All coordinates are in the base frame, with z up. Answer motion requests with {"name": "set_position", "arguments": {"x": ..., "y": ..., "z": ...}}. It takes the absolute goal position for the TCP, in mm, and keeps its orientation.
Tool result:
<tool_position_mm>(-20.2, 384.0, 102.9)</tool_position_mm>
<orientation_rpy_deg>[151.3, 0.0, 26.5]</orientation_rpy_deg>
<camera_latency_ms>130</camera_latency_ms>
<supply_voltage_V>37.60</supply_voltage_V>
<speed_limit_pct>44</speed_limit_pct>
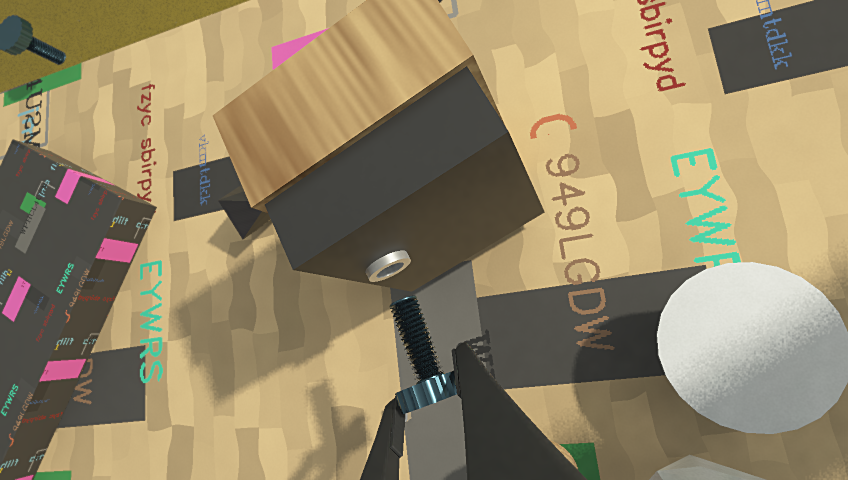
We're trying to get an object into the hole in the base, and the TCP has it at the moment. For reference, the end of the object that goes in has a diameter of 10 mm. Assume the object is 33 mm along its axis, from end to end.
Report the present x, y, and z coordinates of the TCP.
(-20.2, 384.0, 102.9)
